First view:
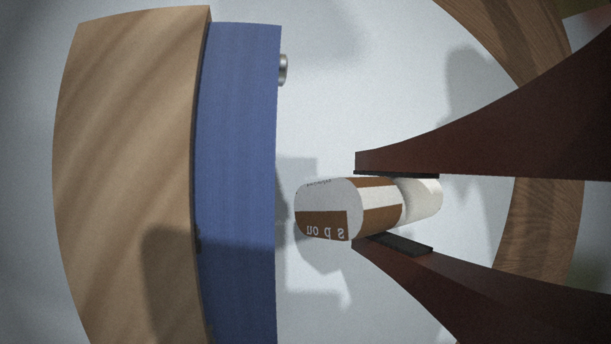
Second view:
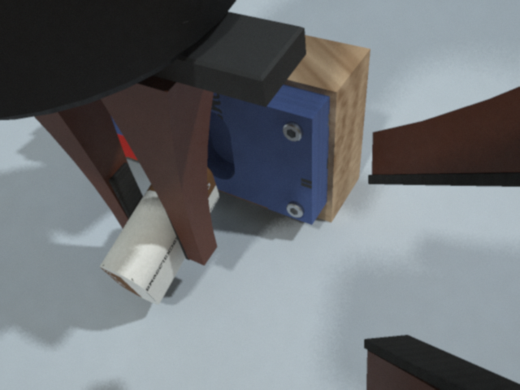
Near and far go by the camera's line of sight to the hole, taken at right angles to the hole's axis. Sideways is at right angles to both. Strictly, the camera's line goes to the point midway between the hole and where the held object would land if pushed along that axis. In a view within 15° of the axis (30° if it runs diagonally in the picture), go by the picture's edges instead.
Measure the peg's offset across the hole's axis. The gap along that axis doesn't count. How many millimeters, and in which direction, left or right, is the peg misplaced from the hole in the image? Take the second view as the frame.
2.4 mm, right

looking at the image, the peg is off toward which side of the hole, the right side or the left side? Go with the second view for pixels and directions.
the right side

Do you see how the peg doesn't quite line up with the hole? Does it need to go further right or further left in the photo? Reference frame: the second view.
It needs to go further left.

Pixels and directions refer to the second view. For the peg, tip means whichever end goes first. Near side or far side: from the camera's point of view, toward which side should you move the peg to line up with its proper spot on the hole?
Far side

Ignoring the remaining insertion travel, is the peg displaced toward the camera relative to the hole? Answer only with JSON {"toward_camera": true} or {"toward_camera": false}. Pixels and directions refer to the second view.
{"toward_camera": true}

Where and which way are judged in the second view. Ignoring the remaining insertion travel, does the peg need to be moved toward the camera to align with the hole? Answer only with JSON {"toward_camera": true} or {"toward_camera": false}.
{"toward_camera": false}

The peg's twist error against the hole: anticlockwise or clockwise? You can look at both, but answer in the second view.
The twist error is clockwise.

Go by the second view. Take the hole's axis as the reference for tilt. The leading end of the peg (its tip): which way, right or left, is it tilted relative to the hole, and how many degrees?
Left, 11.2°

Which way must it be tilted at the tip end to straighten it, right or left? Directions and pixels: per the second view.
right

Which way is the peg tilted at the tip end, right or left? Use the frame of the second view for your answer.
Left

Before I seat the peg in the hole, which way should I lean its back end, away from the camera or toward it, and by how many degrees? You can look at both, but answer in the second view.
Toward the camera, by 13.8 degrees.

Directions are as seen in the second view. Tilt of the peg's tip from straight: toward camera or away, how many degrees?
Toward, 13.8°

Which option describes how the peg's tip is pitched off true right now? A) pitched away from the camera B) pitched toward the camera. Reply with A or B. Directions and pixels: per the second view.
B

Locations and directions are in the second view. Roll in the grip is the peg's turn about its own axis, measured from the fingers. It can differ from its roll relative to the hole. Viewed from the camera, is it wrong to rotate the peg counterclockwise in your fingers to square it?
No

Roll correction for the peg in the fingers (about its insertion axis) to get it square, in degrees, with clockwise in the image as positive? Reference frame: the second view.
-9.9°
